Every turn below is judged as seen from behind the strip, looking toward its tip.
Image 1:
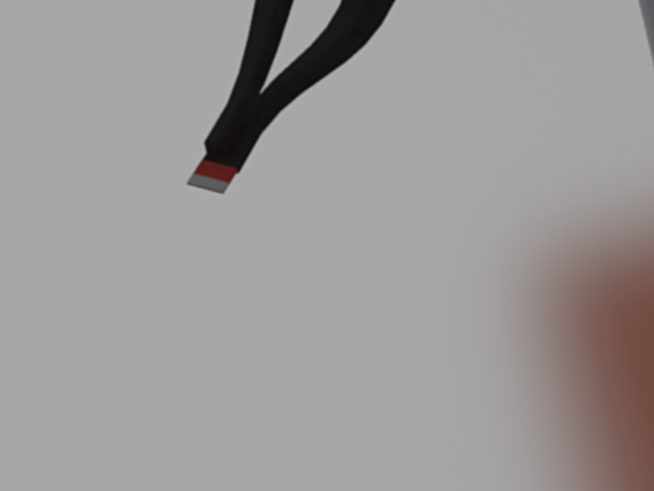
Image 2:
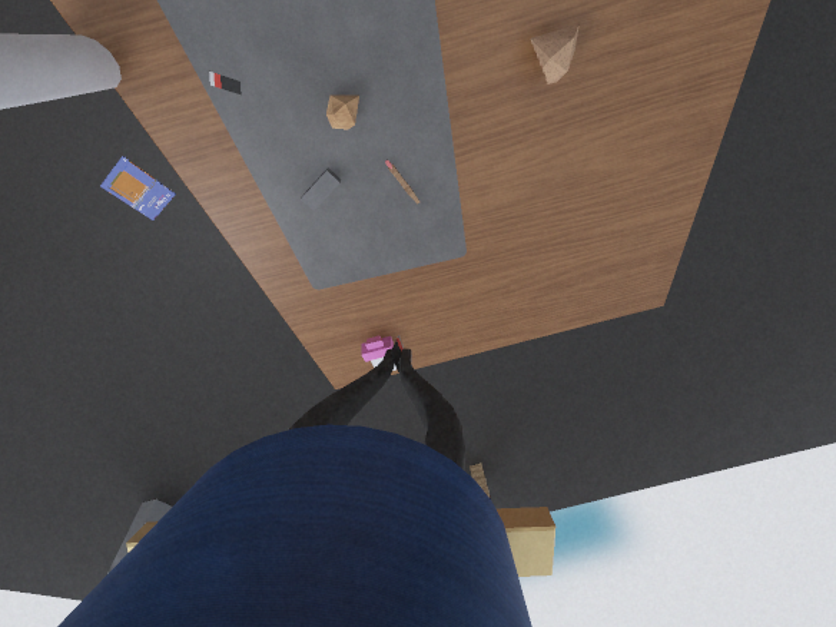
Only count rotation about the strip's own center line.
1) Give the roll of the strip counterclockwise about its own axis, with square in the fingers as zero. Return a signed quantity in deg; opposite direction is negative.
18.2
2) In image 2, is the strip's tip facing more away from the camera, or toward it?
Away
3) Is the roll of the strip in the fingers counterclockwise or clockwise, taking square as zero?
Counterclockwise
